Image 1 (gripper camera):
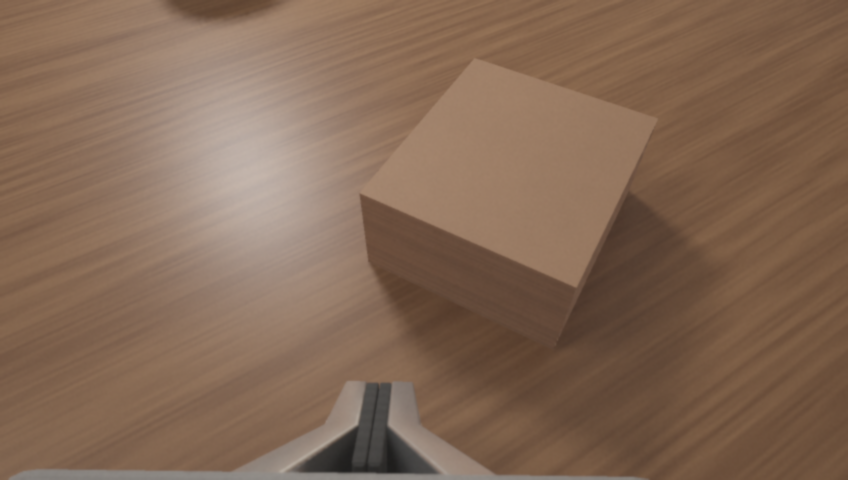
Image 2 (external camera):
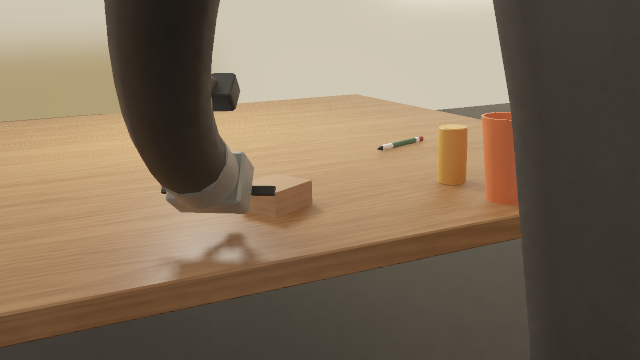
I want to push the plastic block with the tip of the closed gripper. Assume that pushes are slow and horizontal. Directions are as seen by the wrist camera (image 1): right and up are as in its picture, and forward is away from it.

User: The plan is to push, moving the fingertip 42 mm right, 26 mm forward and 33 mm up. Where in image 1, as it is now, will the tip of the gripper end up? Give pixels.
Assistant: (551, 249)

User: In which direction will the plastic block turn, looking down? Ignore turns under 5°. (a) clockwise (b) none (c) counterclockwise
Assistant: c

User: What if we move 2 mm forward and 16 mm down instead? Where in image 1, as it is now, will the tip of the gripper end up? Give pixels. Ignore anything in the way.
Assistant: (380, 476)
